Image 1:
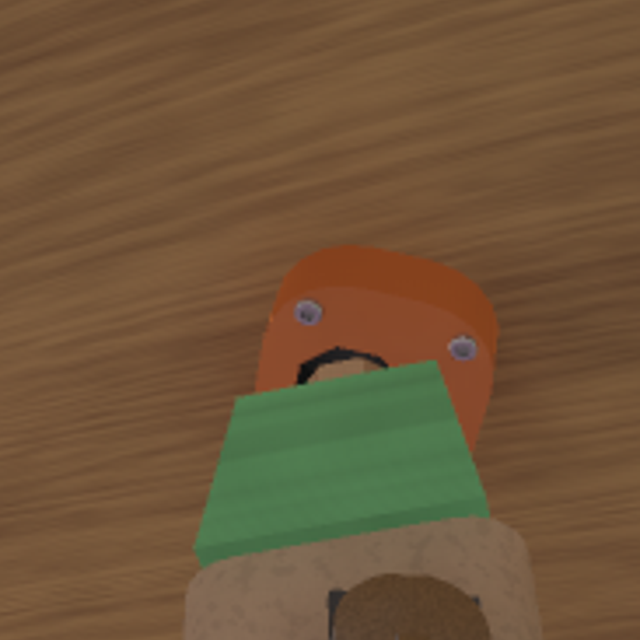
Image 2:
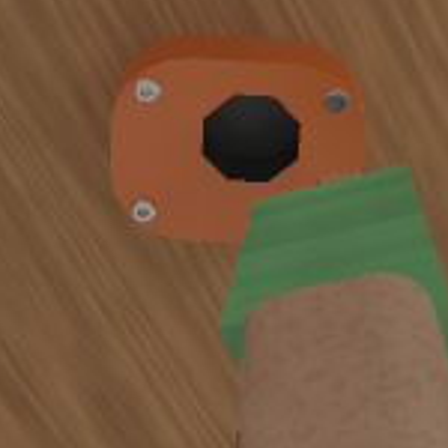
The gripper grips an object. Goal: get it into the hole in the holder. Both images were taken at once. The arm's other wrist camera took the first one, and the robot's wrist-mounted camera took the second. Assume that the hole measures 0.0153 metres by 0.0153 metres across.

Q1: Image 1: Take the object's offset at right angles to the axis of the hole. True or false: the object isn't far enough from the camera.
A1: True
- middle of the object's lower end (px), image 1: (351, 399)
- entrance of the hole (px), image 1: (349, 393)
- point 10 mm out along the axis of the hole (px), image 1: (339, 437)
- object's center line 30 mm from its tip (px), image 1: (362, 571)
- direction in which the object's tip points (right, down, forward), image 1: [0.00, -0.77, 0.64]
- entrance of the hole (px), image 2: (251, 139)
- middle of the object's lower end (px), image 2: (349, 206)
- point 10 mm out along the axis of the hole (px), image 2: (250, 167)
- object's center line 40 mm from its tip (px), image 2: (363, 410)
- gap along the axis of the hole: 19.3 mm
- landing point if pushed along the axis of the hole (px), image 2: (342, 148)
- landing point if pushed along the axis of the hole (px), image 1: (371, 312)
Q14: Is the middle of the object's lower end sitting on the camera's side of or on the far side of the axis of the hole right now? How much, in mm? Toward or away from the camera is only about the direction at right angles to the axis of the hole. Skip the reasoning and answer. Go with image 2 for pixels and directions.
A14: far side, 2.5 mm
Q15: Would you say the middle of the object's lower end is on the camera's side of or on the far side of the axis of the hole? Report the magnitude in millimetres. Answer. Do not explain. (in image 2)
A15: far side, 2.5 mm
